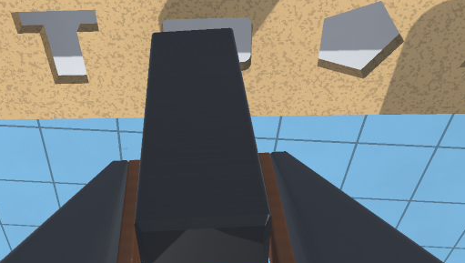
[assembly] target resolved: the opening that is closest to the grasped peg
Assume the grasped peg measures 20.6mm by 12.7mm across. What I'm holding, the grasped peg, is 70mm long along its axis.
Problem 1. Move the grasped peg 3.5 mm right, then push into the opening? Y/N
No. Swing the grasped peg's rear end 4° left and 6° farther from the camera, pivoting on its tip. Then make that move, and slide it straight in.
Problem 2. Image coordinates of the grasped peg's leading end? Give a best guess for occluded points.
(193, 51)
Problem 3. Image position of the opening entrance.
(207, 46)
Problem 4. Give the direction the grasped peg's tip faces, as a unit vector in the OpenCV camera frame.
[-0.02, -0.65, 0.76]
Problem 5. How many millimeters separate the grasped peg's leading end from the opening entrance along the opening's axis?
2.7 mm
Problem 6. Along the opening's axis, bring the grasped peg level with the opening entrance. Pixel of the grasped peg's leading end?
(193, 46)
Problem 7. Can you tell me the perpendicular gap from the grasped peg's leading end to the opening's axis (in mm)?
3.5 mm
